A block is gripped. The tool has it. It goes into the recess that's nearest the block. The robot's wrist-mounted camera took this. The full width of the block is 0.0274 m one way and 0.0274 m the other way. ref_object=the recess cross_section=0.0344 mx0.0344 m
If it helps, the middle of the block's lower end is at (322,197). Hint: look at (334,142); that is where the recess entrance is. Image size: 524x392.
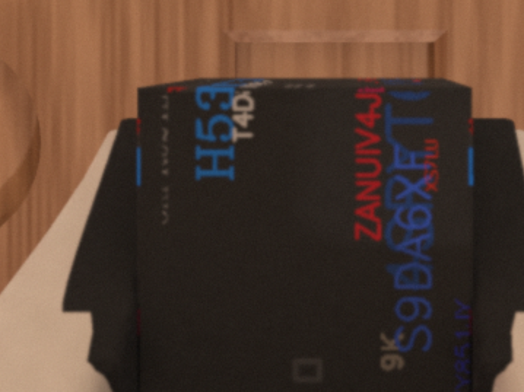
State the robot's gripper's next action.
It's lined up and straight, so push it straight in.
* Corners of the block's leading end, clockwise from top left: (202,77), (442,77), (442,317), (202,317)
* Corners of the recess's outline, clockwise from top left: (233,41), (435,41), (435,243), (233,243)
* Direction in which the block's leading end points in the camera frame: [0.00, 0.00, 1.00]
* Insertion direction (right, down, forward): [0.00, 0.00, 1.00]

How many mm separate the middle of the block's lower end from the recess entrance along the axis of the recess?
Unclear from nearly end-on: roughly 31 to 45 mm. A side view would settle it.
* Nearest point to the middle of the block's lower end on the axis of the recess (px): (318,186)
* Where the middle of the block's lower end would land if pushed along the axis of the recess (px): (336,150)
